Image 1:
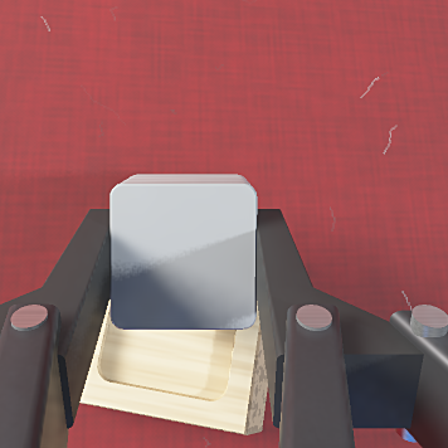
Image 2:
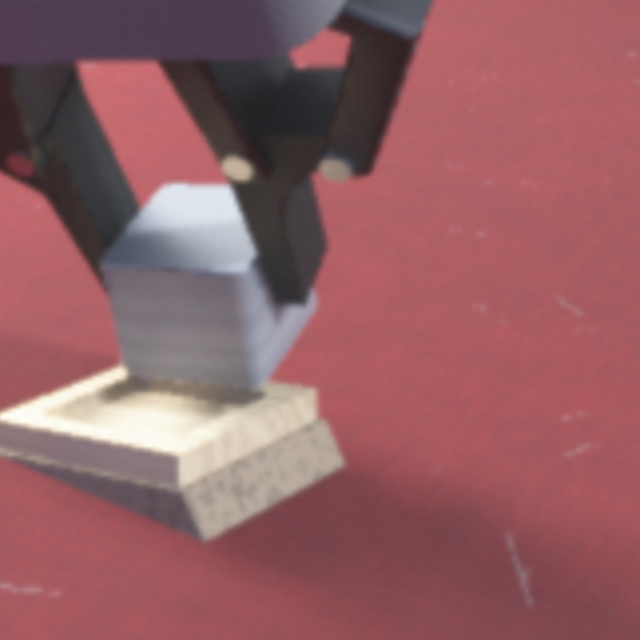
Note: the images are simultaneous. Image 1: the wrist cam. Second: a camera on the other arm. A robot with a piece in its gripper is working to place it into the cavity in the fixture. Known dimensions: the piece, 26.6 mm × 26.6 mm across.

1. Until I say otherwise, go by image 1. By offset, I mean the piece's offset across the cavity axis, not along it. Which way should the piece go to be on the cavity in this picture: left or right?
left
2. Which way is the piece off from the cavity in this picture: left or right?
right
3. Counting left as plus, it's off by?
-3.5 mm
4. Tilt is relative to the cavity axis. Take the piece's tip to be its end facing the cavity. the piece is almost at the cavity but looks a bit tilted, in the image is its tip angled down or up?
its tip is angled up.
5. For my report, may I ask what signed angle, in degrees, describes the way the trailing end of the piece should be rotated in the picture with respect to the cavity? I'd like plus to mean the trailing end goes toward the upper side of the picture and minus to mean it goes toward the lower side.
+19°
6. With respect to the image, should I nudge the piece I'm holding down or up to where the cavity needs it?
down
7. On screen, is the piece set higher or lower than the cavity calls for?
higher
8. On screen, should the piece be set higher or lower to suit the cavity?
lower
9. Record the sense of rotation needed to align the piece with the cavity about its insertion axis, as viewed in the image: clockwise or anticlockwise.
clockwise
